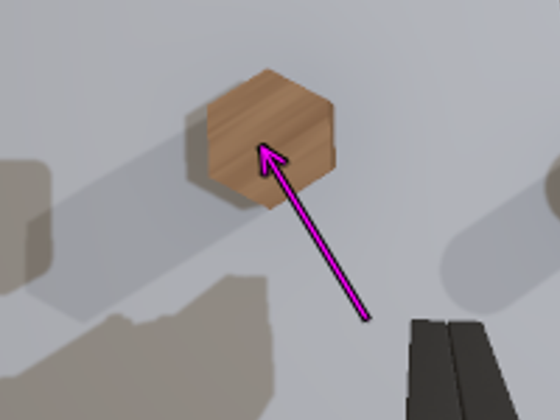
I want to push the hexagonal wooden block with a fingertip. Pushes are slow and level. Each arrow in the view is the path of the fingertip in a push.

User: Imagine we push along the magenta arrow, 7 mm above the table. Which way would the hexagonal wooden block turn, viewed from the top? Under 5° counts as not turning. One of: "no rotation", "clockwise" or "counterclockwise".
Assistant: clockwise
